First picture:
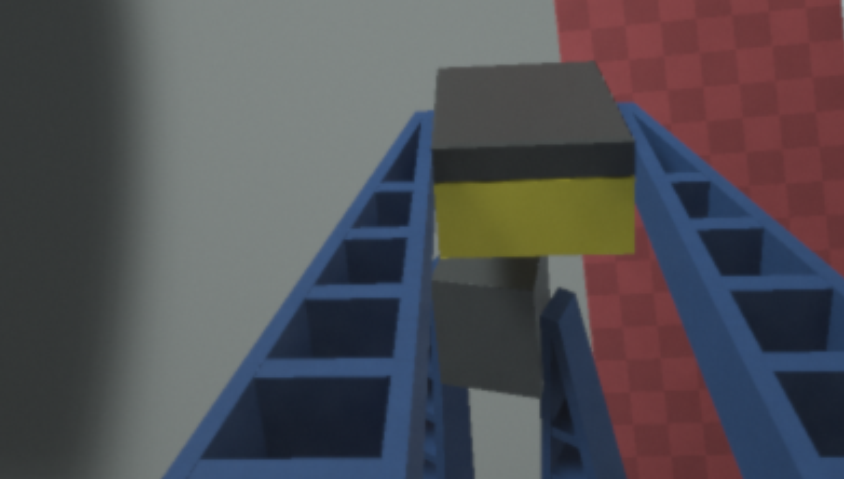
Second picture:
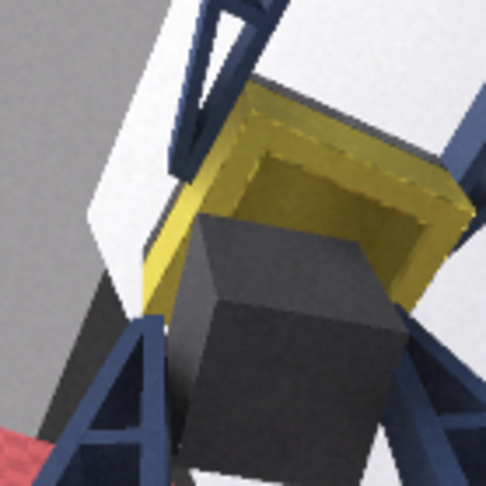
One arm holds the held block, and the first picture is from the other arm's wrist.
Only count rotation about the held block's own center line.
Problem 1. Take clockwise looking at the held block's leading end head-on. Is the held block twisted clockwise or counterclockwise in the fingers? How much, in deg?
Counterclockwise, 16°
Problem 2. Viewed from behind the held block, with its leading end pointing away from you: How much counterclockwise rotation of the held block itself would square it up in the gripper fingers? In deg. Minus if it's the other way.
16
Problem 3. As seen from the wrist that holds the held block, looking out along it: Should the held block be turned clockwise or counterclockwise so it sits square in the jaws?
Counterclockwise
